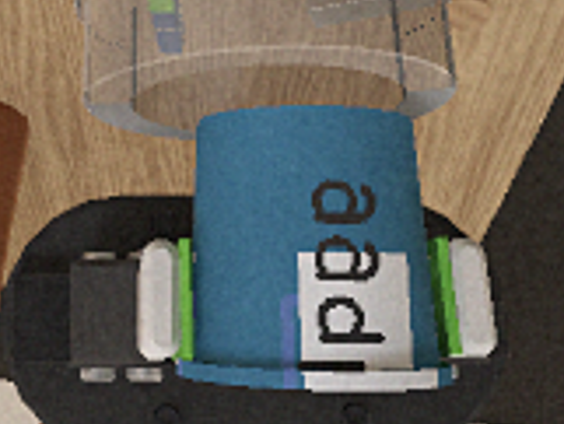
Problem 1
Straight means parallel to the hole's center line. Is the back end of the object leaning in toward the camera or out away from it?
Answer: away
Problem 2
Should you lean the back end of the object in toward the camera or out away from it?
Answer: toward
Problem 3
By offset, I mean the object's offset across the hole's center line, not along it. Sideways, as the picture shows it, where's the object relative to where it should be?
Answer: Too far right
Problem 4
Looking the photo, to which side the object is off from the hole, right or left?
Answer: Right
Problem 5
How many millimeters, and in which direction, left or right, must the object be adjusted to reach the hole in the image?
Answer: 5.0 mm, left
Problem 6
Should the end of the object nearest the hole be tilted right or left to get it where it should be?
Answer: left
